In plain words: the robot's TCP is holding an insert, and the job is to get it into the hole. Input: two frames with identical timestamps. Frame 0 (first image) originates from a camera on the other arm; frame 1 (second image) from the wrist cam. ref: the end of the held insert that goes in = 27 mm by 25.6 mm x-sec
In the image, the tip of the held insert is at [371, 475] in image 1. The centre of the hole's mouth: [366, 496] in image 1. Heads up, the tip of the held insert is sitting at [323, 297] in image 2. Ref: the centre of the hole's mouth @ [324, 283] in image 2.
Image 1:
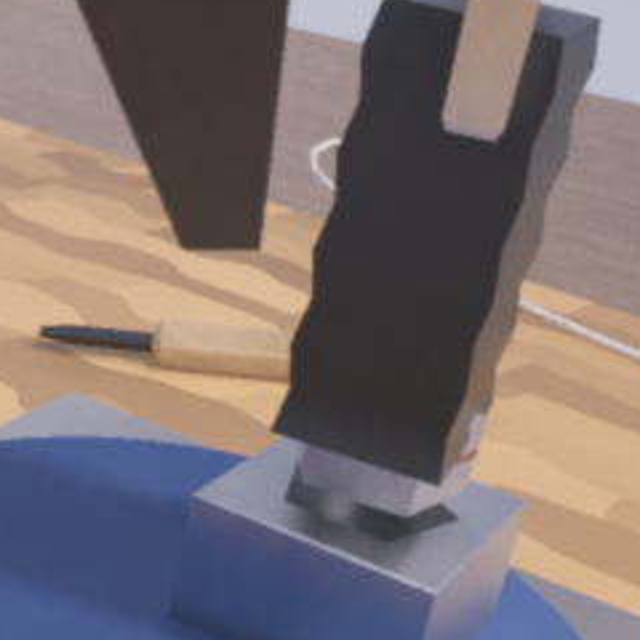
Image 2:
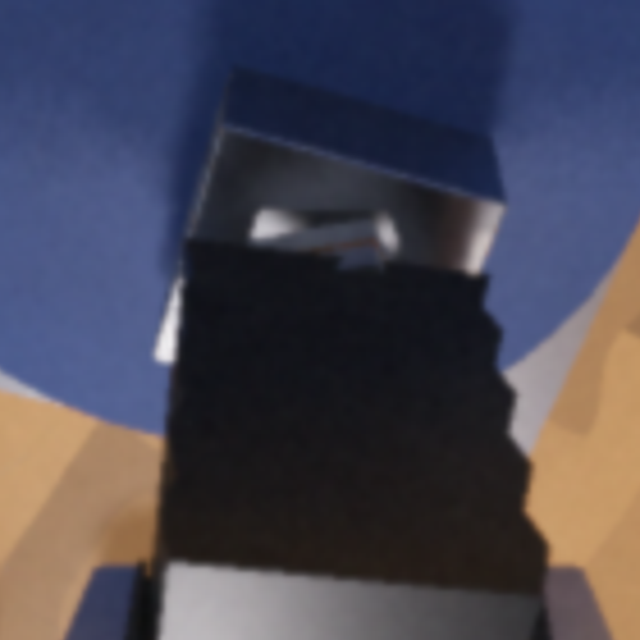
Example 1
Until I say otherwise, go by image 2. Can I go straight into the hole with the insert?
Not yet. Turn the insert 8.5° clockwise, as seen from its tail end. Then push it straight in.
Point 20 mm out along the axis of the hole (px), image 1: [397, 374]
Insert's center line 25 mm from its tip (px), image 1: [414, 318]
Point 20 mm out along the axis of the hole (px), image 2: [323, 364]
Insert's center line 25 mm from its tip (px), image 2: [328, 405]
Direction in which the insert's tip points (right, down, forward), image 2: [-0.03, -0.60, 0.80]
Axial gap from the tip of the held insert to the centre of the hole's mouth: 0.36 cm
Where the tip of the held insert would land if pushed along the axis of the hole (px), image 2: [324, 283]
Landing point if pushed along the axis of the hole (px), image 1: [366, 496]
